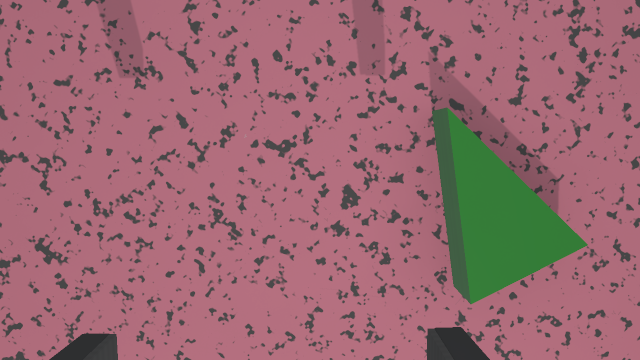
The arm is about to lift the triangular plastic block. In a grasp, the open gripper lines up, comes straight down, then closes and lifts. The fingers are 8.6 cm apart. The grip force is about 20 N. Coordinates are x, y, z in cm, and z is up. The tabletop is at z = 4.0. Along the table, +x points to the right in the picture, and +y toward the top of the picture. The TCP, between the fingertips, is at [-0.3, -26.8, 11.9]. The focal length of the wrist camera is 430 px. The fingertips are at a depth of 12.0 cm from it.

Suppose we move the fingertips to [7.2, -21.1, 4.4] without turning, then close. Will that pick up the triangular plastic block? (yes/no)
yes

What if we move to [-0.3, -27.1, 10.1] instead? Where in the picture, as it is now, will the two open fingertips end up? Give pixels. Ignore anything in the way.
[144, 334] and [412, 329]

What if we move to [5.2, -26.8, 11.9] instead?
[317, 351] and [622, 346]
